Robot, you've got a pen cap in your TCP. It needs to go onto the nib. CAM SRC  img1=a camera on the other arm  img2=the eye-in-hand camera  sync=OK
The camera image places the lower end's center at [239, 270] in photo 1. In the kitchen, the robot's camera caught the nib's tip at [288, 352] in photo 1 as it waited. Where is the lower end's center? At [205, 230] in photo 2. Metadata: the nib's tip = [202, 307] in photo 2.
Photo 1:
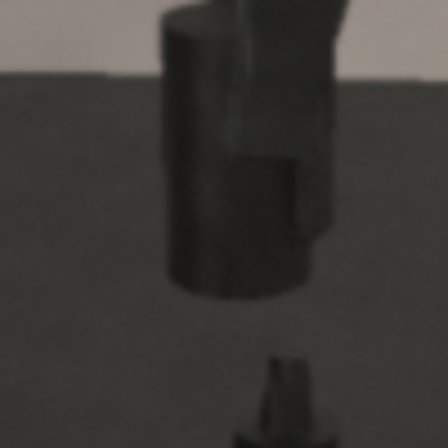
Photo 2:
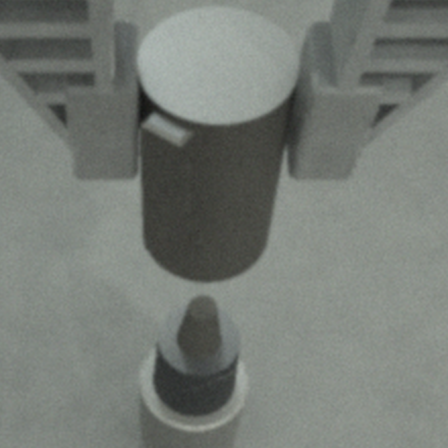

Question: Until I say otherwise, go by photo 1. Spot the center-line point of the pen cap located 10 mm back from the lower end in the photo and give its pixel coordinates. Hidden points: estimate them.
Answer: [238, 195]

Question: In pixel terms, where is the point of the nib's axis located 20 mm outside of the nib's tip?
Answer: [290, 203]

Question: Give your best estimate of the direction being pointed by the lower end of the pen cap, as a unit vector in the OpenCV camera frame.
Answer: [-0.02, 0.92, 0.40]

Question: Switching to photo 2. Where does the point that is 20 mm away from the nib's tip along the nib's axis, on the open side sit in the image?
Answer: [211, 233]

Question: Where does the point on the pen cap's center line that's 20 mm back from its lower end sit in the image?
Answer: [212, 136]

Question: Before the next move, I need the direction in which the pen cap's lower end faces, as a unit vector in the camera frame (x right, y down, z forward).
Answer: [0.02, 0.47, 0.88]

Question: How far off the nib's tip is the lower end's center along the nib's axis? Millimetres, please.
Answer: 11.5 mm

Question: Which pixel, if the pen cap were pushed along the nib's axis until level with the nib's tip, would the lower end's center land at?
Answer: [200, 272]

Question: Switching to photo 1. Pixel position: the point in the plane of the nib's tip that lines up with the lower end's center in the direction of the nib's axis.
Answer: [239, 355]

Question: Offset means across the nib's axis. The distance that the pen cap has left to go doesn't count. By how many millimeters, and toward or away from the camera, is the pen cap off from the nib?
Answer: 1.0 mm toward the camera.

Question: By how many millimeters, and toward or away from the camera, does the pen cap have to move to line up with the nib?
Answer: 1.0 mm away from the camera.

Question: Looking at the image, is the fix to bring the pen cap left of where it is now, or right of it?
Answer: The fix is to bring it right.

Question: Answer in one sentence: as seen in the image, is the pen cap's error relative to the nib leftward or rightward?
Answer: Its error is leftward.

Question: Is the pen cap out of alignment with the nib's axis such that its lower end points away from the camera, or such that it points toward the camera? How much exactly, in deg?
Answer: 1° away

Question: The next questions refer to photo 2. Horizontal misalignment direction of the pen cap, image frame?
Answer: left

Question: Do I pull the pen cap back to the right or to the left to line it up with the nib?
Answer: right

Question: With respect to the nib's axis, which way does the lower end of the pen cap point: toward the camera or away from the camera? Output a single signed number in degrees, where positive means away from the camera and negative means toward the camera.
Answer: -1

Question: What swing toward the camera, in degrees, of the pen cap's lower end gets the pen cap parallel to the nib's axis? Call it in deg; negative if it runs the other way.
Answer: -1
